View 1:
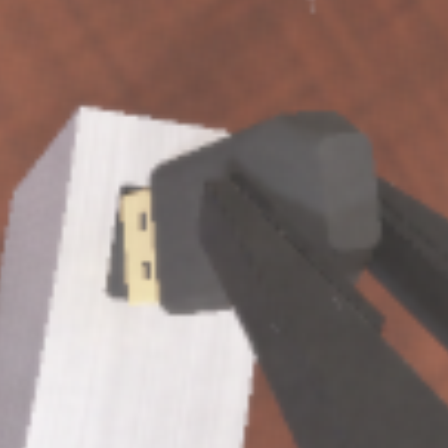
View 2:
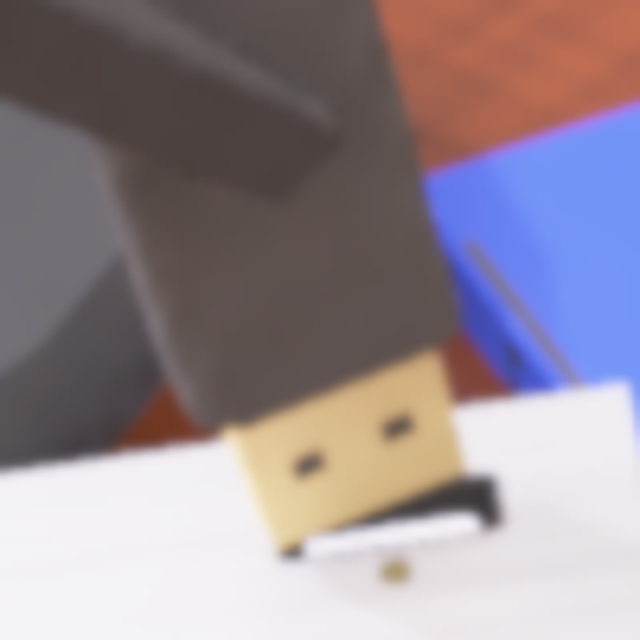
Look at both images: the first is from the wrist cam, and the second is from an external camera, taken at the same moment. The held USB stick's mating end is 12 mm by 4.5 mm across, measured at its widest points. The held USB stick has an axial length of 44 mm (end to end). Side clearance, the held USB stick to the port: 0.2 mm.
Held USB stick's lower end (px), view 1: (142, 249)
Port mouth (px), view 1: (136, 243)
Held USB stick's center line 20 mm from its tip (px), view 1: (223, 227)
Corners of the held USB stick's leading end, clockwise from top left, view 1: (120, 196), (156, 194), (165, 302), (128, 306)
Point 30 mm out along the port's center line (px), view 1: (223, 171)
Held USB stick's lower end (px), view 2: (359, 486)
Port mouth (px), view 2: (388, 516)
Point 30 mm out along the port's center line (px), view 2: (317, 82)
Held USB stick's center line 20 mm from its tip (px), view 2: (283, 242)
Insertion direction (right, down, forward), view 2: [0.03, 0.76, 0.65]
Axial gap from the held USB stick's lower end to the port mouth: 2.6 mm
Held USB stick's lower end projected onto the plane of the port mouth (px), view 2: (365, 521)
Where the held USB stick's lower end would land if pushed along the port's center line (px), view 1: (136, 254)
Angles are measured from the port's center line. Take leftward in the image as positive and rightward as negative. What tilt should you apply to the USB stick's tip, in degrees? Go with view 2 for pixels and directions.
5°
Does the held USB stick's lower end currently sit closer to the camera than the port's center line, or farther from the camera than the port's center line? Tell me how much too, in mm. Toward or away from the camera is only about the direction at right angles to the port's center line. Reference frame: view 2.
0.2 mm closer
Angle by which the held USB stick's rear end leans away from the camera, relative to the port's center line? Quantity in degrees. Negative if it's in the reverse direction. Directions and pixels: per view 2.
-8
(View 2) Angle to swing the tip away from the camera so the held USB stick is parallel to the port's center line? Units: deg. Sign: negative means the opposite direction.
-8
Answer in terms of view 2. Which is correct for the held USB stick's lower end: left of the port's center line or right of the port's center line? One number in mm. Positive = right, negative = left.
-1.3
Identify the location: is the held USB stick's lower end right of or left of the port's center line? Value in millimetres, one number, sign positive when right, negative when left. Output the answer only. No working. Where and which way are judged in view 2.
-1.3
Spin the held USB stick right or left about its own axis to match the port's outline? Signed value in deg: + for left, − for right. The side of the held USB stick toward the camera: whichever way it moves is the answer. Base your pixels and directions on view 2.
15
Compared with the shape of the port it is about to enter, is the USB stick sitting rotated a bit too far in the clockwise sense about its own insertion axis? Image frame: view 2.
No
